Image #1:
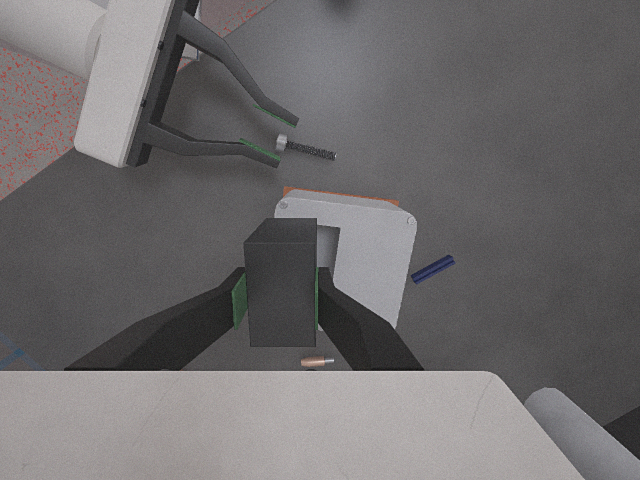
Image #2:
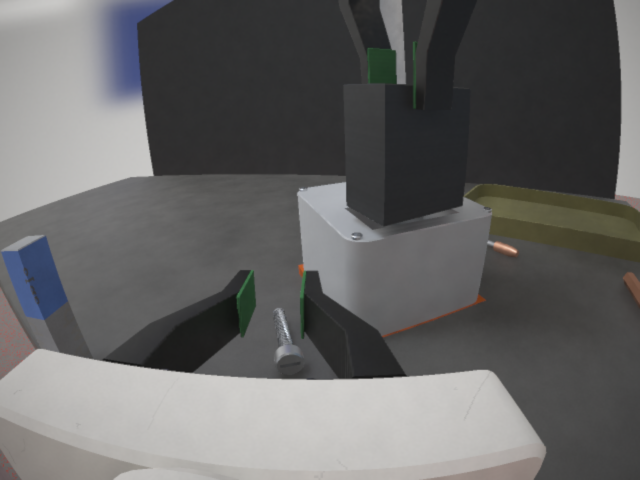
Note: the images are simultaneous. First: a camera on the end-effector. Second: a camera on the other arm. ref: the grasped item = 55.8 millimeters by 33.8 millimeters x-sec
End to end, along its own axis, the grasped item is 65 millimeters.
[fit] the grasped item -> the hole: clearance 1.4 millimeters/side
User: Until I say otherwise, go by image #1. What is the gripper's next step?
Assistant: Turn the grasped item 7° clockwise, as seen from its tail end. Move the grasped item 12.9 mm right and 5.2 mm to the far side. Then push it straight in.
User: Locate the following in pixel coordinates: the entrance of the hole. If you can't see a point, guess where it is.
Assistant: (310, 263)
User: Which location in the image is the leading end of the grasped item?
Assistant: (292, 257)
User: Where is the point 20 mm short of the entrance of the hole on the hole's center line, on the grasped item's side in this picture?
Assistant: (309, 273)
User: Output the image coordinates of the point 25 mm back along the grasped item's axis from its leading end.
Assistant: (289, 269)
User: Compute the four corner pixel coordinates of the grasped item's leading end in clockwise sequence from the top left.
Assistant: (267, 218), (316, 218), (316, 293), (270, 293)
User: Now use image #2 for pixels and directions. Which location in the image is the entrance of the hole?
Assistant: (402, 210)
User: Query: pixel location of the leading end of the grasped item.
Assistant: (406, 206)
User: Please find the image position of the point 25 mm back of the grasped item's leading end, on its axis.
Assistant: (407, 161)
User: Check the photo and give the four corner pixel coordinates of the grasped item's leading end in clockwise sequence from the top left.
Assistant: (347, 206), (422, 190), (461, 206), (383, 226)
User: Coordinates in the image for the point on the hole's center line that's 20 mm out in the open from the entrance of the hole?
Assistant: (403, 177)
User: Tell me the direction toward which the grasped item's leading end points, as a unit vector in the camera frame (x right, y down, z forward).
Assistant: [0.04, 0.90, 0.43]
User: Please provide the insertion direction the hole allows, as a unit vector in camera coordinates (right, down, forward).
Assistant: [0.05, 0.91, 0.42]
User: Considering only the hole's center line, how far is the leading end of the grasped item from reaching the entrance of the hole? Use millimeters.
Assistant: 7.5 mm
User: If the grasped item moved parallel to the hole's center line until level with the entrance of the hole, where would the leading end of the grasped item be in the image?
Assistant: (405, 218)
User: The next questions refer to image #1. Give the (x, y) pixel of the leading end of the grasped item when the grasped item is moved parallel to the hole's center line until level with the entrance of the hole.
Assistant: (293, 254)
